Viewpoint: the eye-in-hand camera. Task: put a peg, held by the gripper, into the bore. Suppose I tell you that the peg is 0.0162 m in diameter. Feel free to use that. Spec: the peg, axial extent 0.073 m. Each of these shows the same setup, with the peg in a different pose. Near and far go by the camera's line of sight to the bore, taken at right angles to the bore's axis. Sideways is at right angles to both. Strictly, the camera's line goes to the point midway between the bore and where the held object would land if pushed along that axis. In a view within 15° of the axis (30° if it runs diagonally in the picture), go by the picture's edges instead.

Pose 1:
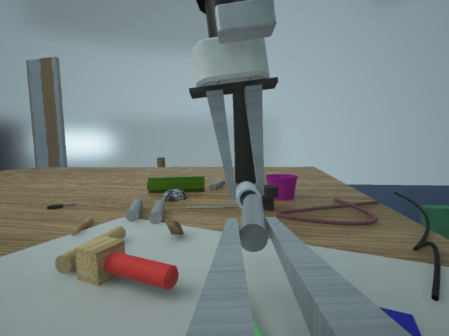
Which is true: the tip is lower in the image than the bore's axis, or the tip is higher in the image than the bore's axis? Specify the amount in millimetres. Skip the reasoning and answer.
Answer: Higher, 5.7 mm
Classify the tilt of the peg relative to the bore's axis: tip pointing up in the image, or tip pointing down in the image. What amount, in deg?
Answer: Down, 0.1°
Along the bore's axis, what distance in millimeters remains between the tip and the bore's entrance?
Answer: Unclear from this far: about 32 to 57 mm. A closer look would settle it.

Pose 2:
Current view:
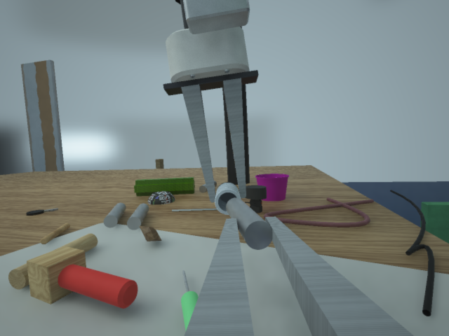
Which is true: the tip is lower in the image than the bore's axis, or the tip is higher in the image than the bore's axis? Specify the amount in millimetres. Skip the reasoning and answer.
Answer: Higher, 0.6 mm
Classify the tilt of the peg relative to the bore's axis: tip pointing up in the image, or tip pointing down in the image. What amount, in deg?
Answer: Down, 3.8°
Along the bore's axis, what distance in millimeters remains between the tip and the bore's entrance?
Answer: Unclear when looking along the axis: about 15 to 38 mm. A look from the side would help.

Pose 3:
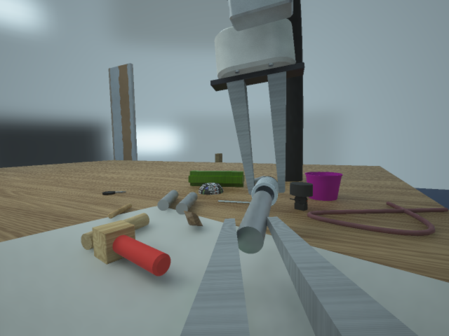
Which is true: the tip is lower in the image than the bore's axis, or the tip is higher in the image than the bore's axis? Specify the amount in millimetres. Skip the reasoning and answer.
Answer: Higher, 1.8 mm
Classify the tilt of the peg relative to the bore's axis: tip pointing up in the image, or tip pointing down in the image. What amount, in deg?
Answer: Up, 3.0°
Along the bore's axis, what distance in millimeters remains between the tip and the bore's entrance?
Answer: Unclear when looking along the axis: about 21 to 45 mm. A look from the side would help.

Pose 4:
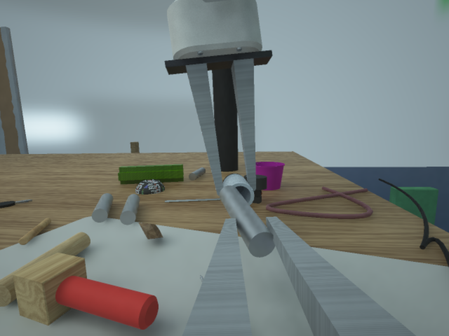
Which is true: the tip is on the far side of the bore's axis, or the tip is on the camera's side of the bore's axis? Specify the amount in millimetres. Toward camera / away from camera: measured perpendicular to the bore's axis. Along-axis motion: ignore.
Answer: Camera's side, 6.6 mm
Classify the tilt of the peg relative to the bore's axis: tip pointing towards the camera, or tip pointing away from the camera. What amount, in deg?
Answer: Towards, 9.1°
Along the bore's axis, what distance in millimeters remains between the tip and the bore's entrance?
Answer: Unclear from this far: about 0 to 20 mm. A closer look would settle it.

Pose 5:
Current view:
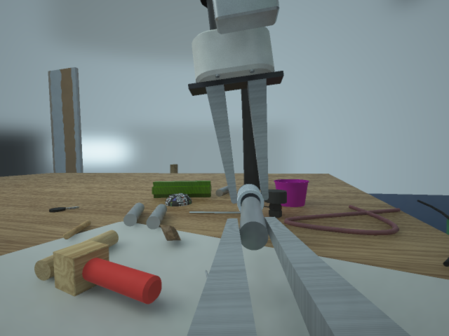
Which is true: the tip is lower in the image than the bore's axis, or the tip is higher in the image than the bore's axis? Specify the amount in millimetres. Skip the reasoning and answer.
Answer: Higher, 0.5 mm
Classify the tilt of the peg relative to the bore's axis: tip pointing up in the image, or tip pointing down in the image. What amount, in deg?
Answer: Down, 1.1°
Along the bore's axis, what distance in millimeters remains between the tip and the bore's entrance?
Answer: Unclear when looking along the axis: about 10 to 33 mm. A look from the side would help.

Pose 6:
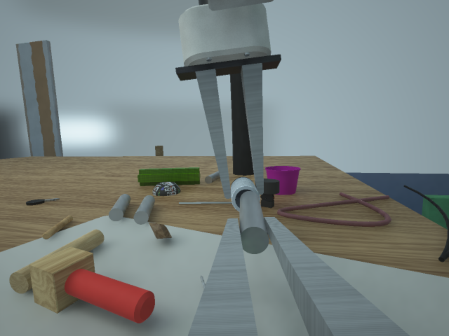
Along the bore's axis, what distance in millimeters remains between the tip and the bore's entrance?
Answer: Unclear from this far: about 0 to 20 mm. A closer look would settle it.

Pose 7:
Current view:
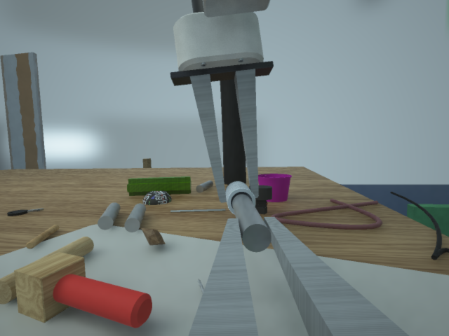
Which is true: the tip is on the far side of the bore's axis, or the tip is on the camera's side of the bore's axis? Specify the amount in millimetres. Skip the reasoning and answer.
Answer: Far side, 0.9 mm
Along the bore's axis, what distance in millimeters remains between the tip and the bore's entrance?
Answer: Unclear from this far: about 0 to 18 mm. A closer look would settle it.

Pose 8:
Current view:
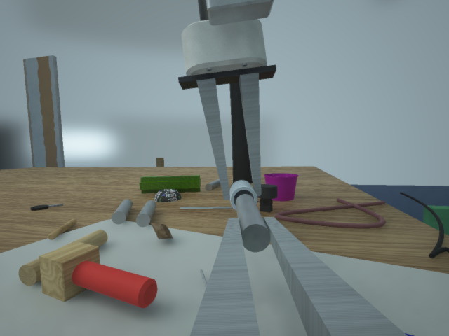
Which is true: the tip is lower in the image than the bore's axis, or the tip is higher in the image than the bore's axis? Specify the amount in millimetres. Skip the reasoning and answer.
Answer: 0.0 mm
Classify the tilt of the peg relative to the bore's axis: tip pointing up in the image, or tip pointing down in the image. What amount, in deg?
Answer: 0.0°
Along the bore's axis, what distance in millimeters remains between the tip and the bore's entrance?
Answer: Unclear when looking along the axis: about 8 to 31 mm. A look from the side would help.
